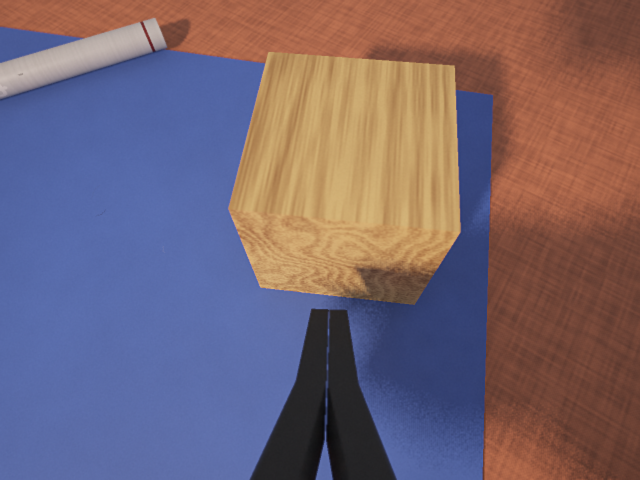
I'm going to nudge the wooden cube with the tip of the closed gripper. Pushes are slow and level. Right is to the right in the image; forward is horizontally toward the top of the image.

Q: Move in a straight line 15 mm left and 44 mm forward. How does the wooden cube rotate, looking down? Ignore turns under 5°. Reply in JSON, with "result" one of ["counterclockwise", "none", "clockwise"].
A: {"result": "clockwise"}

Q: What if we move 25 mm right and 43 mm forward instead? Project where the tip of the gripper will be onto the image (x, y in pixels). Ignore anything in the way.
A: (400, 209)

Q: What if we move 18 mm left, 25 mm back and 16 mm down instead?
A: (267, 431)

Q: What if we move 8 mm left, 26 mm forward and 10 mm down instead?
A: (303, 267)

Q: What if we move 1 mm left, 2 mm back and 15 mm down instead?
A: (325, 353)
